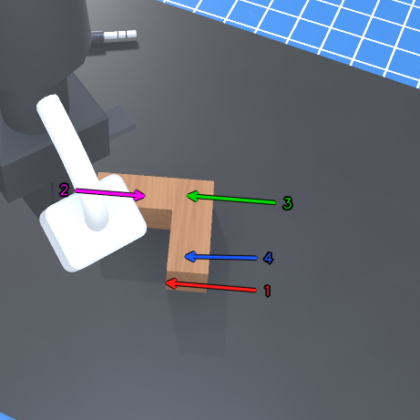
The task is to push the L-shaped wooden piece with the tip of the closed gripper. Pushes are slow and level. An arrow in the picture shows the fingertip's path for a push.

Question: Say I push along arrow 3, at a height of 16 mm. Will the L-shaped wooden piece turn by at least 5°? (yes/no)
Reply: yes
